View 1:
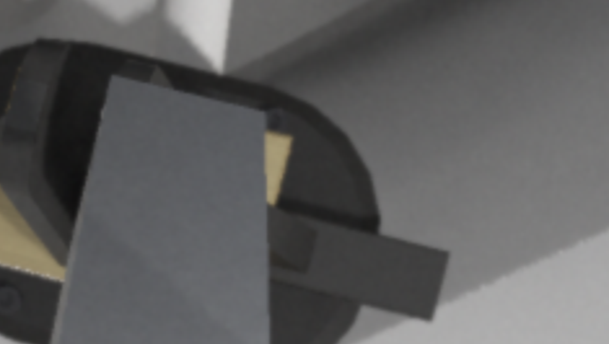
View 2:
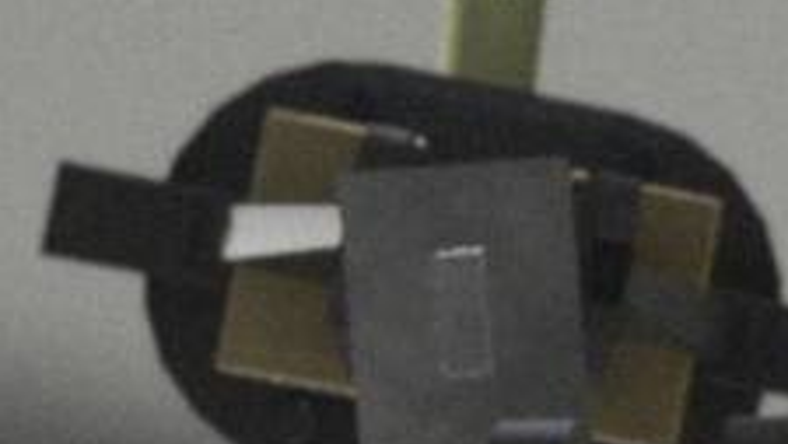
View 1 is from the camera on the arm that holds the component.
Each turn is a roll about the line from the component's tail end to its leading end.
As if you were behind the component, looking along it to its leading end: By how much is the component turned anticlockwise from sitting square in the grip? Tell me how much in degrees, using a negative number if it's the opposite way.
-16
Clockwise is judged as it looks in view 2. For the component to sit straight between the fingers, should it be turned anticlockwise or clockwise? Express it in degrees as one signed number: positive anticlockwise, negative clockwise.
-16
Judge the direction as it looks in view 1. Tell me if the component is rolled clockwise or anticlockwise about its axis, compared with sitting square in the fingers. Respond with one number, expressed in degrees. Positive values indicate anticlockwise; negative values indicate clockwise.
-16
